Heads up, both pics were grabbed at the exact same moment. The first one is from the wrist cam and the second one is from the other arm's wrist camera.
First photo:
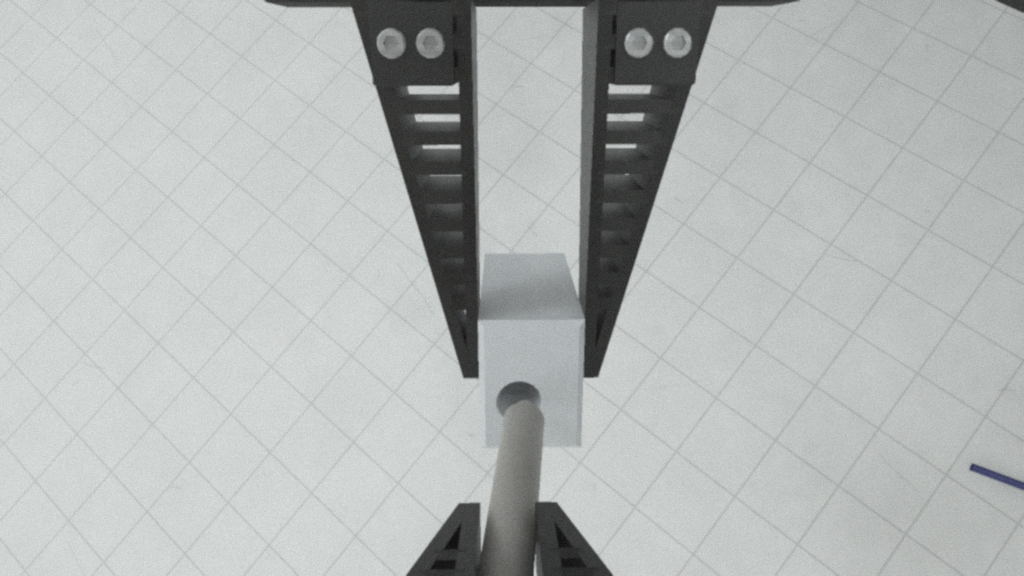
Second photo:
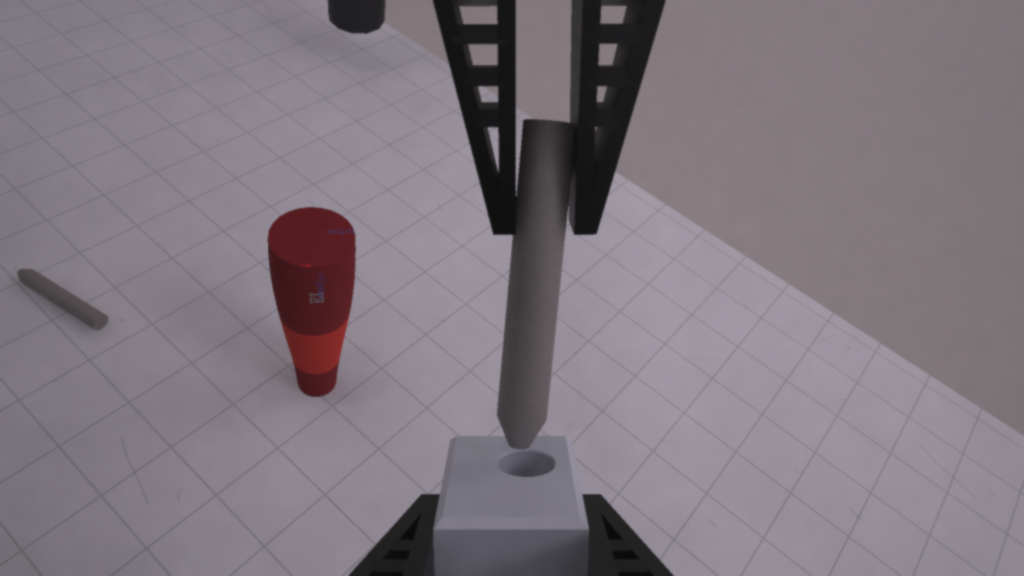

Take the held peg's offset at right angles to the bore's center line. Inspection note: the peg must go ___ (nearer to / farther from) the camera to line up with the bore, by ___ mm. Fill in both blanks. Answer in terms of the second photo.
Farther from, 0.7 mm

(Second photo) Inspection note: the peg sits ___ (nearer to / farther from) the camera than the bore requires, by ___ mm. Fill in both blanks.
Nearer to, 0.7 mm

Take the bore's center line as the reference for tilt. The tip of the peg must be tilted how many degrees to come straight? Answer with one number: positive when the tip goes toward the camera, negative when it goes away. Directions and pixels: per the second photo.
-5°

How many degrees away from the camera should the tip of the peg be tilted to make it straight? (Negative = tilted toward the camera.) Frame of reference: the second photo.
5°

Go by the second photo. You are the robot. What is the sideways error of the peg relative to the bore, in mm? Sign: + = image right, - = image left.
-1.4 mm

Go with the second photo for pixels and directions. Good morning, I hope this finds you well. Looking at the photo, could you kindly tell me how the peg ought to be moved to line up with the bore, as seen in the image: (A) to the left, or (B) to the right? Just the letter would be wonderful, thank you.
B

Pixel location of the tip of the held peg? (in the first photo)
(525, 407)

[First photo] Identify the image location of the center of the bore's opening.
(519, 402)

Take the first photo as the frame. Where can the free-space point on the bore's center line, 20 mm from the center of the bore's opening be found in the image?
(521, 442)

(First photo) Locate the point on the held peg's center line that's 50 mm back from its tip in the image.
(508, 552)

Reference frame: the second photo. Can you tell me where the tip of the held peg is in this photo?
(519, 445)

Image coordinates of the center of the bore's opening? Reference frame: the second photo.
(526, 462)

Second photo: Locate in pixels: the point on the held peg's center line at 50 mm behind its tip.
(543, 185)

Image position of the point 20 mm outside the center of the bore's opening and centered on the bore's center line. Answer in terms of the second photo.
(526, 365)

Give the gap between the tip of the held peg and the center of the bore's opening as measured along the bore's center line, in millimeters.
3.9 mm

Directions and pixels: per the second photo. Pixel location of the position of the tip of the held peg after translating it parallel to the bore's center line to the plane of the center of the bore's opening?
(519, 464)

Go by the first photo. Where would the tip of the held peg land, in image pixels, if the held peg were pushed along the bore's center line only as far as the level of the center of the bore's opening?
(525, 400)

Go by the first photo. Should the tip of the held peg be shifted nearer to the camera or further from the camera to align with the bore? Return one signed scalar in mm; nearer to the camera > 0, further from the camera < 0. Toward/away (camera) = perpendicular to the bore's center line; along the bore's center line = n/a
-0.6
